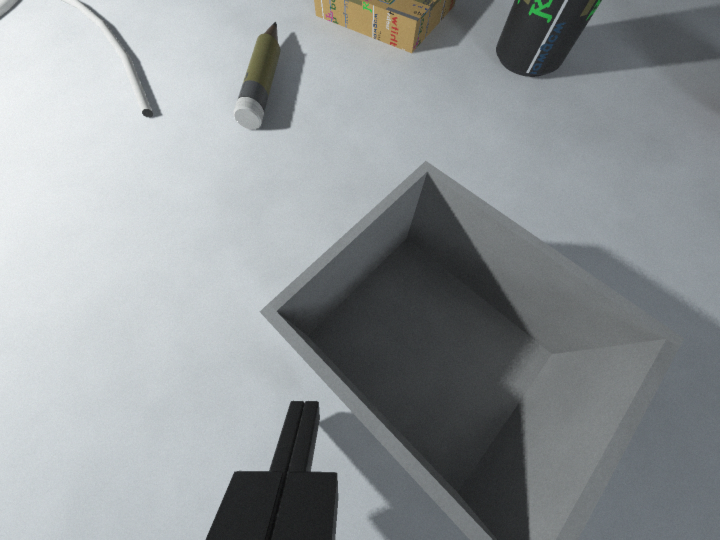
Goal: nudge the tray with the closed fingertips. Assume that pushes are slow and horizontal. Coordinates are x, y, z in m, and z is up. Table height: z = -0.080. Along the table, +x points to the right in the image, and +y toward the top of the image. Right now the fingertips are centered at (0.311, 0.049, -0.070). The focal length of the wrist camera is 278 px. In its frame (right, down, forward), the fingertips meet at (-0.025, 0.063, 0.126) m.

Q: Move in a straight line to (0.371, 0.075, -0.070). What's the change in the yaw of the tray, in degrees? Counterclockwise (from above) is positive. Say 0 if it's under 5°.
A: 0

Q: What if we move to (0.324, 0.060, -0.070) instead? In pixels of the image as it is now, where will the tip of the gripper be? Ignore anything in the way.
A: (335, 381)
